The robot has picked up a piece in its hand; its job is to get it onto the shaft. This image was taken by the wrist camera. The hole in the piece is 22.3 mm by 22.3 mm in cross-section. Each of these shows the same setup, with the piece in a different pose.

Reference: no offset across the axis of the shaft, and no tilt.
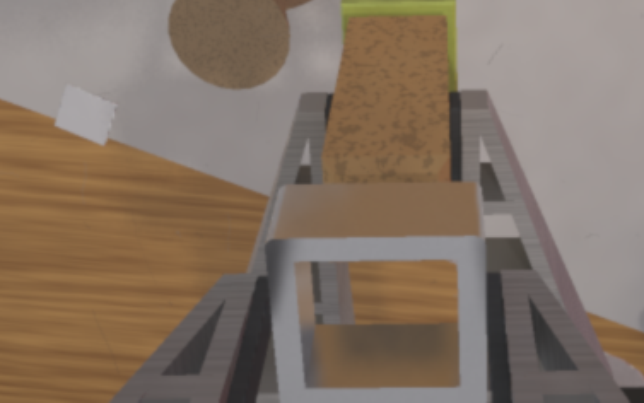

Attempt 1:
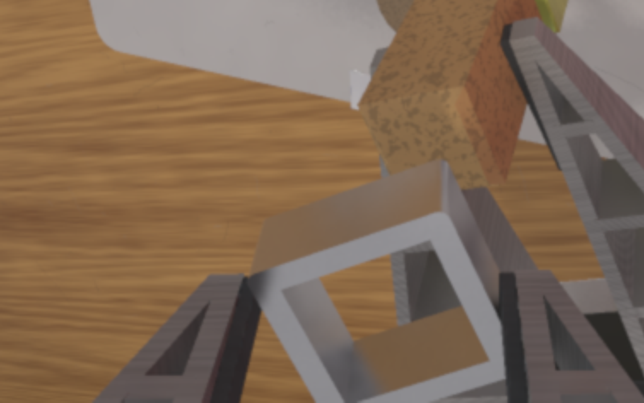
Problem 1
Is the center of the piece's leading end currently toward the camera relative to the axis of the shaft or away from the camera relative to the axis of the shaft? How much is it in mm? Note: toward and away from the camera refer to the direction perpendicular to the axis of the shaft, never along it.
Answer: away, 1.5 mm
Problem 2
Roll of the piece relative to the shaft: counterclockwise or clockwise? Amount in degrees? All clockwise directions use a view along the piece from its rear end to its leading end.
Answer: counterclockwise, 1°
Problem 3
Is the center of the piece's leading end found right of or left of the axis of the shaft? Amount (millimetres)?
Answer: right, 1.2 mm
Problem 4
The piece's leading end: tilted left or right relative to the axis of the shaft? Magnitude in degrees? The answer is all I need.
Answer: left, 12°

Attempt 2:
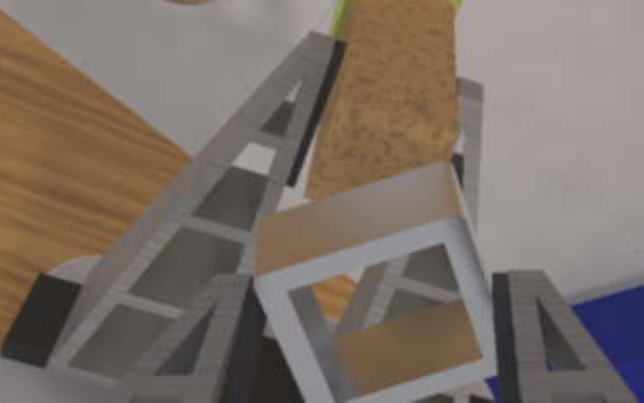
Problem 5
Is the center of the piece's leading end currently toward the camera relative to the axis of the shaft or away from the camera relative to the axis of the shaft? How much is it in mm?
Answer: away, 4.1 mm
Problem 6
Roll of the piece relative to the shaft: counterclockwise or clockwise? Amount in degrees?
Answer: counterclockwise, 35°
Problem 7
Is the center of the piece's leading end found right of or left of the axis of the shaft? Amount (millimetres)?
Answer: right, 1.6 mm
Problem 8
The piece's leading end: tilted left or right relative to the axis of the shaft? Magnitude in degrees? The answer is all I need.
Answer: left, 8°

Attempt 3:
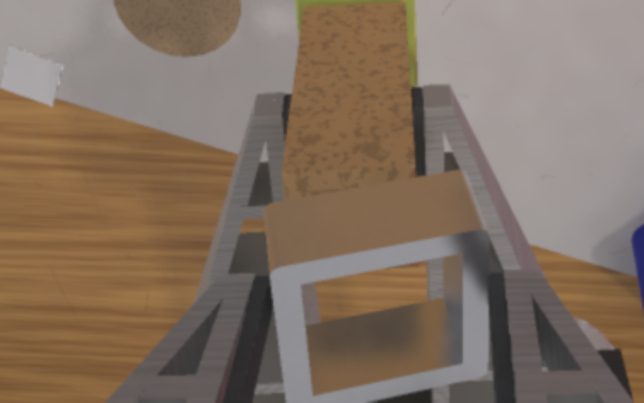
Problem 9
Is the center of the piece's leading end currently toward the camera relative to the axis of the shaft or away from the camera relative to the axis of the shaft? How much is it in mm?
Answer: toward, 0.3 mm
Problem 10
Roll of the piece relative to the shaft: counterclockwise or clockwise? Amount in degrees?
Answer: 0°
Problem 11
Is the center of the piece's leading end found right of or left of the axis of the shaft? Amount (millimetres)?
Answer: right, 3.1 mm
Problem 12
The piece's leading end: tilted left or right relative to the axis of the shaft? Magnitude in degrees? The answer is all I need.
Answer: left, 10°

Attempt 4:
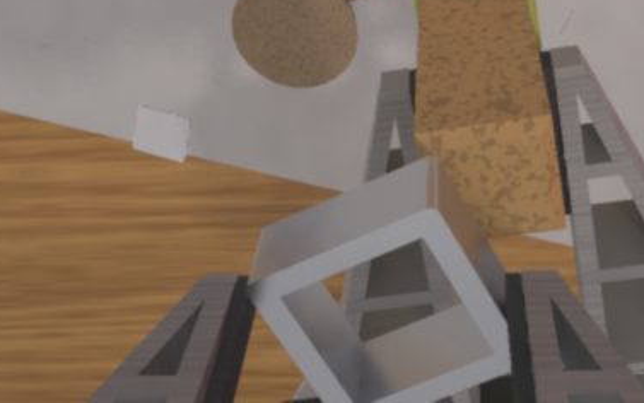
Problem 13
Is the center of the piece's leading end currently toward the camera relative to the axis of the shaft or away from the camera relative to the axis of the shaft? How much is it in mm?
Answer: away, 10.9 mm
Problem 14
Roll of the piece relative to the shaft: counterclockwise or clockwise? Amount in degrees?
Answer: counterclockwise, 18°
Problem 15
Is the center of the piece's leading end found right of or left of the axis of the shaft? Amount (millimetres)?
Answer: left, 15.3 mm
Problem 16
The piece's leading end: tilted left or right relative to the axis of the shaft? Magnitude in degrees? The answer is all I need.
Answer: 0°
